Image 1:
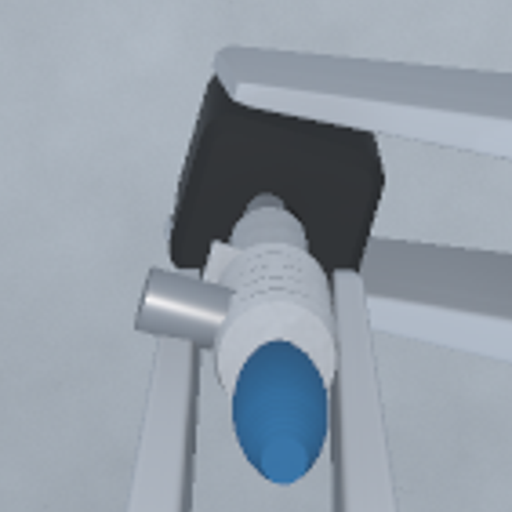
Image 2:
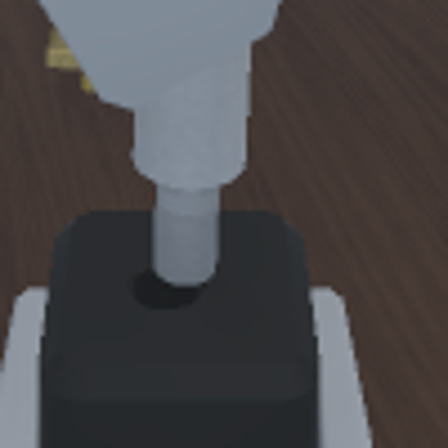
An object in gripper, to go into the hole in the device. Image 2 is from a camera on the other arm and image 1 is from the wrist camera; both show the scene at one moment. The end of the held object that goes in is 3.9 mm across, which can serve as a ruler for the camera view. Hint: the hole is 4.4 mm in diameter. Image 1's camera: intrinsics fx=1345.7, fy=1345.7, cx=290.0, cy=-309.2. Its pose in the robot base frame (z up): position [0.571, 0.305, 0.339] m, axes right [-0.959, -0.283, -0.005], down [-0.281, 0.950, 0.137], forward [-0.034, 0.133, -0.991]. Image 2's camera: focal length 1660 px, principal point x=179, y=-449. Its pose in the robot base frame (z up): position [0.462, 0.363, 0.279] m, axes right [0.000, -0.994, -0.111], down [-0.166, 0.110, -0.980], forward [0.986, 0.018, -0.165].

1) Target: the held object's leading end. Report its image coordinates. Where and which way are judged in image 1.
x=265, y=213
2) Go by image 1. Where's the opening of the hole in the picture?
x=277, y=228
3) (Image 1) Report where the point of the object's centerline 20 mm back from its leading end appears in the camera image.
x=273, y=310
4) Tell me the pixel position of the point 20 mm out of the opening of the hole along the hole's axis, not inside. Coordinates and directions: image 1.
x=280, y=335
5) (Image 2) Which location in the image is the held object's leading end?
x=184, y=267
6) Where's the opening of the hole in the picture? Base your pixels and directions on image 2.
x=165, y=285
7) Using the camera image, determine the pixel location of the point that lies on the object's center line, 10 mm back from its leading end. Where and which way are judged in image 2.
x=190, y=117
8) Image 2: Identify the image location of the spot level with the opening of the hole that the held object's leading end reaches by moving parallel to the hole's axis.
x=184, y=270
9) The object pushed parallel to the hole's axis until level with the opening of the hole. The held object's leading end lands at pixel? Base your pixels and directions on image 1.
x=265, y=212
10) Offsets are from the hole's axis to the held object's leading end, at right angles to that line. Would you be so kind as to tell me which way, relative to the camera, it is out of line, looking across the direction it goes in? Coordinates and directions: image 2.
Away from the camera
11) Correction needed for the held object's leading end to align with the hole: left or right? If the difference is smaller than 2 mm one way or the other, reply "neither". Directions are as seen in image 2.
neither
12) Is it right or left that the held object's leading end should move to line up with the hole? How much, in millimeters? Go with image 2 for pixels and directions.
1.2 mm left
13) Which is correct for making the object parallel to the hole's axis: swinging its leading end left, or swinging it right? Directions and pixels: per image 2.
Right
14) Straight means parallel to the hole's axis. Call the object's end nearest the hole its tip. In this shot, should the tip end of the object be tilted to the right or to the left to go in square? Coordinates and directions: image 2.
It should be tilted to the right.
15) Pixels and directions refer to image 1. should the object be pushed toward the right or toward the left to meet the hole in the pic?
toward the right
